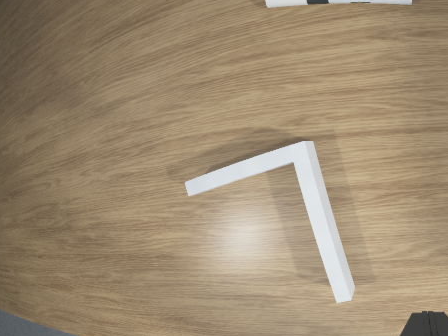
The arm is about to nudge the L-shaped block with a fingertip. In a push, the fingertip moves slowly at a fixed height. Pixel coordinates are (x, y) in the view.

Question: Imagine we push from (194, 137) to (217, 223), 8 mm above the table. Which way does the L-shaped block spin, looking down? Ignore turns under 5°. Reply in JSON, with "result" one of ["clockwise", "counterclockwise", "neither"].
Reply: {"result": "counterclockwise"}

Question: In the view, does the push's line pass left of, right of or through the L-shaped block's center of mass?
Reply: Left of it

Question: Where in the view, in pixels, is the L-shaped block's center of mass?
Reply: (285, 199)
